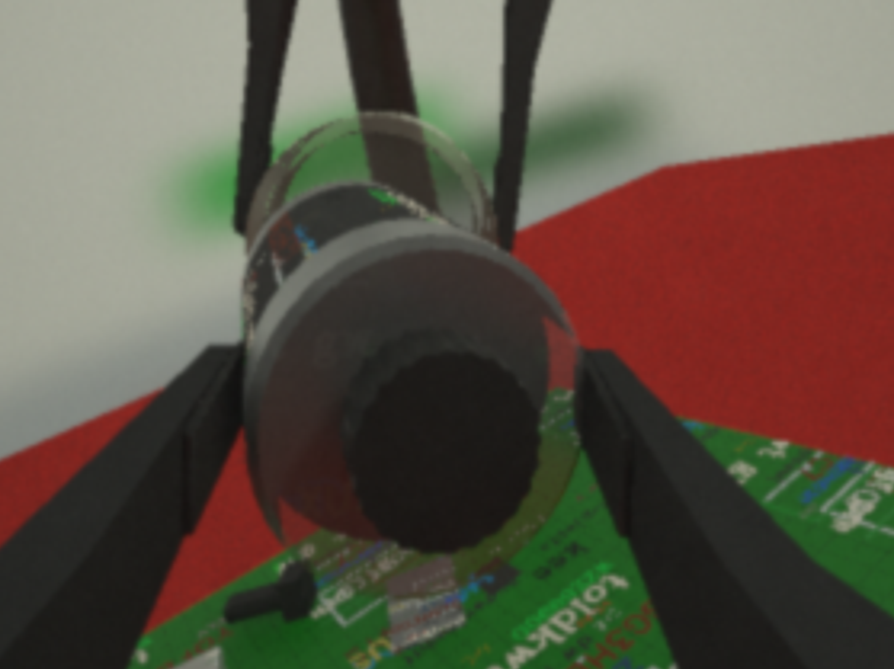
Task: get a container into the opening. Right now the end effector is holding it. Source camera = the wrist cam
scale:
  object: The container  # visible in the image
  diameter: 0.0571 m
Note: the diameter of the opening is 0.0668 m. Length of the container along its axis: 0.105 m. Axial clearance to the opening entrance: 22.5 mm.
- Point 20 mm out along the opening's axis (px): (367, 254)
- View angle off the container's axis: 15 deg
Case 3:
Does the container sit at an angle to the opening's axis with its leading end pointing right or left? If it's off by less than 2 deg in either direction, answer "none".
Left
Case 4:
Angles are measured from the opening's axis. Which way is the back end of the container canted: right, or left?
It's canted right.
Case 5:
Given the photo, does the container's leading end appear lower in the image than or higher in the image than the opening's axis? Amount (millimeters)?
Lower, 7.4 mm
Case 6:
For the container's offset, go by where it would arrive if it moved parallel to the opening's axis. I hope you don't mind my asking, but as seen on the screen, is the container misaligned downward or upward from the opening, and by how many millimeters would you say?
Downward, 7.4 mm
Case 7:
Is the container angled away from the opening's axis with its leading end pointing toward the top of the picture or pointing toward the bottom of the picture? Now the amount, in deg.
0 deg
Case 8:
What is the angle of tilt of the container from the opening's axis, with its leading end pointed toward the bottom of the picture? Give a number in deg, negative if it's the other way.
0
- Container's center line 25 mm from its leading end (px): (361, 306)
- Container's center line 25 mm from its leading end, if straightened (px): (338, 308)
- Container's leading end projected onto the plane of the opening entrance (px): (354, 265)
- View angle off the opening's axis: 11 deg
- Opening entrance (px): (371, 241)
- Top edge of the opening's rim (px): (372, 132)
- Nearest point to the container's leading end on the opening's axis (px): (367, 256)
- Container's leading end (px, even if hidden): (347, 283)
